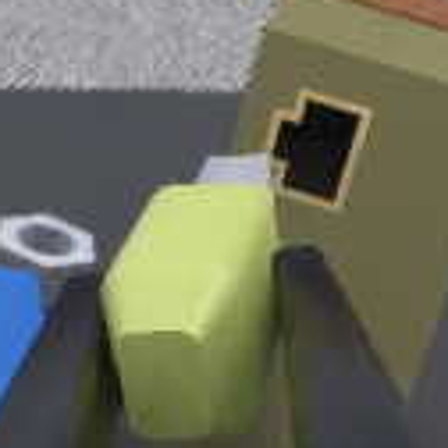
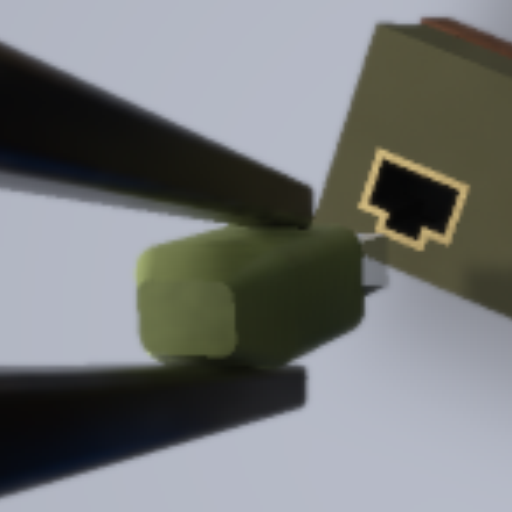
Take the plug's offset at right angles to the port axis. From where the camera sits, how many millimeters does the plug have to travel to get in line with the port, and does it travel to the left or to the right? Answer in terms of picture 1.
6 mm, to the right
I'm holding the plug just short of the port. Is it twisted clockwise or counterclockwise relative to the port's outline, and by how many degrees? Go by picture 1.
Counterclockwise, 21 degrees.
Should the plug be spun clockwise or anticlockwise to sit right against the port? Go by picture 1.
clockwise
